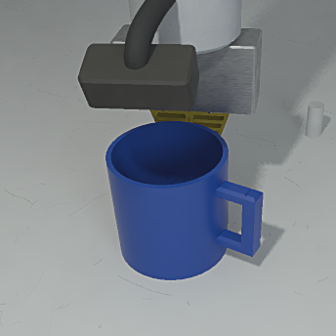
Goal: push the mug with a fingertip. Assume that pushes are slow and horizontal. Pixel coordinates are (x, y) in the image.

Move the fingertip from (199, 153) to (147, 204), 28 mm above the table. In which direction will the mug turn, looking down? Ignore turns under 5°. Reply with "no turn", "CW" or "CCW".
CCW
